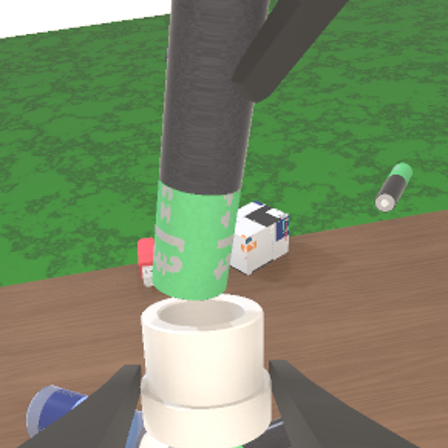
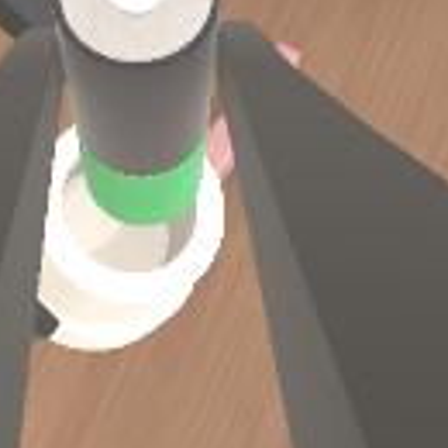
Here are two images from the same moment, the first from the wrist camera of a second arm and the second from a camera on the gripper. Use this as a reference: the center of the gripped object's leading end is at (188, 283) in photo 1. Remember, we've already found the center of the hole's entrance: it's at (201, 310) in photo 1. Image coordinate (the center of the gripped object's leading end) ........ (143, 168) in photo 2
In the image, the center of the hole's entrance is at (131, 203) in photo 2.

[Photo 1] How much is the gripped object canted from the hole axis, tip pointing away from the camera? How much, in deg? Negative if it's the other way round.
12
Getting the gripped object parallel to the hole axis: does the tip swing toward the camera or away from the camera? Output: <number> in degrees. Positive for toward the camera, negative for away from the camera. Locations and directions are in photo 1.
12
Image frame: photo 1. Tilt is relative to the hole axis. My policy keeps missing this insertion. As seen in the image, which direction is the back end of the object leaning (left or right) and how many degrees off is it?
Right, 9 degrees
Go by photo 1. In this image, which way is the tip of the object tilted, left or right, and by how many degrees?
Left, 9 degrees
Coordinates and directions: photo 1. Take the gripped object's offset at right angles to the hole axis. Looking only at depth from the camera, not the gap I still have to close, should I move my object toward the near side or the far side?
Toward the far side.
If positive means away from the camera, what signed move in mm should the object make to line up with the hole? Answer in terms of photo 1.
+1.5 mm
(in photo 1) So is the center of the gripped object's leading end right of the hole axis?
no
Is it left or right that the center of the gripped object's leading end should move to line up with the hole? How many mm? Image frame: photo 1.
2.2 mm right
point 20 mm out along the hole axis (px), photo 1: (196, 208)
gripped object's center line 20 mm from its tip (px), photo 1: (200, 180)
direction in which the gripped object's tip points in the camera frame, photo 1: [-0.09, 0.83, 0.55]
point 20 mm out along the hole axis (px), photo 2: (174, 153)
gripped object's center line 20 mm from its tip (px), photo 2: (141, 111)
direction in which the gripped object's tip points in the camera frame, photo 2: [0.05, 0.44, 0.90]
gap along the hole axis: 6.2 mm
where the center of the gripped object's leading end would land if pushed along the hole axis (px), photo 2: (131, 182)
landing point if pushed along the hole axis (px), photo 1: (190, 313)
